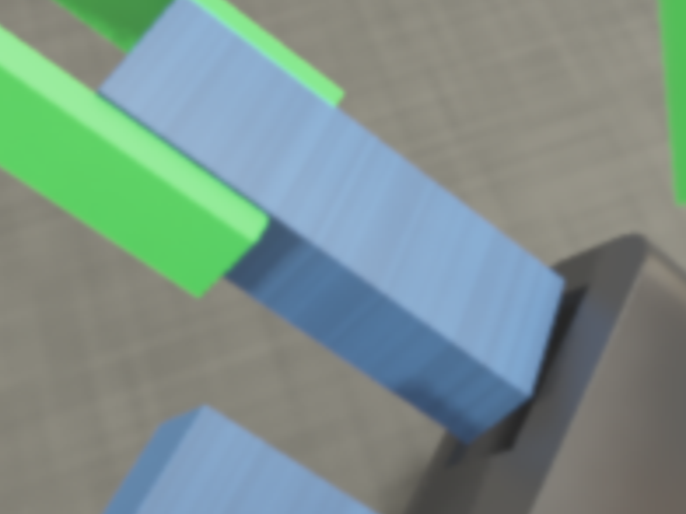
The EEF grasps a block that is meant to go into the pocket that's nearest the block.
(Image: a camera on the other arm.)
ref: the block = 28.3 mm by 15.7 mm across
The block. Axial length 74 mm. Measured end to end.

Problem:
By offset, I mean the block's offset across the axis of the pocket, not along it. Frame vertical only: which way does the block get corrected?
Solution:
Toward the bottom

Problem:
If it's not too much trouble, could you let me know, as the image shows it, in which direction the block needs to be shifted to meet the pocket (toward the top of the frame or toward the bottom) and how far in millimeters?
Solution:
Toward the bottom of the frame, 1.9 mm
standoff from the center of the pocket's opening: 2.4 mm
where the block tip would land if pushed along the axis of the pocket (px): (528, 368)
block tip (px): (517, 360)

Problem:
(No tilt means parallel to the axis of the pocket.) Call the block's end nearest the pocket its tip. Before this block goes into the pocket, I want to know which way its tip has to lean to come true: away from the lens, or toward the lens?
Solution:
Away from the lens
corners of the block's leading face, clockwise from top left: (507, 327), (564, 280), (529, 396), (468, 444)

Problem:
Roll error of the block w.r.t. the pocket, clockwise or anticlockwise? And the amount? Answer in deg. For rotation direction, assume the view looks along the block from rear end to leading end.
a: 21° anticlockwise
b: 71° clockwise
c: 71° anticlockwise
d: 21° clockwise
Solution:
a

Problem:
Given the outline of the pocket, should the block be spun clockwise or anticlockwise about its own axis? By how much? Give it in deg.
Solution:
clockwise, 21°

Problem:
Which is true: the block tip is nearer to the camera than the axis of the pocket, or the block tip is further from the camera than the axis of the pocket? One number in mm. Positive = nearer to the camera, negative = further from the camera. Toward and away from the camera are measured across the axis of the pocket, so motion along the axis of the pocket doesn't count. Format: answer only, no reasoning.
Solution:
2.0
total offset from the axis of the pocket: 2.7 mm
